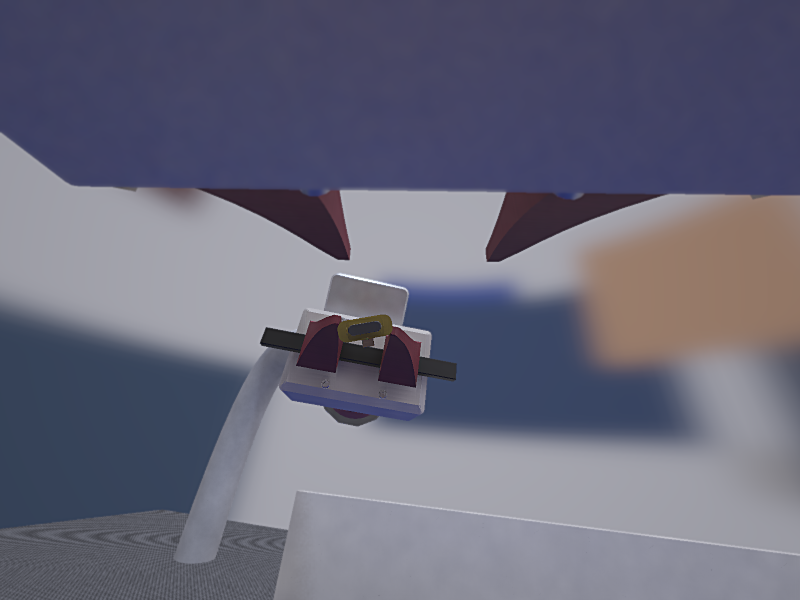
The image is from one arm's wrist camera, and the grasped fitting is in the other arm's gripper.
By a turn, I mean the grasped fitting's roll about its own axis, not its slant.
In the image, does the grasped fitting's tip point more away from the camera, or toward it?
toward

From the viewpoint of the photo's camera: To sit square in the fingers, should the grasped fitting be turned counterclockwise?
no
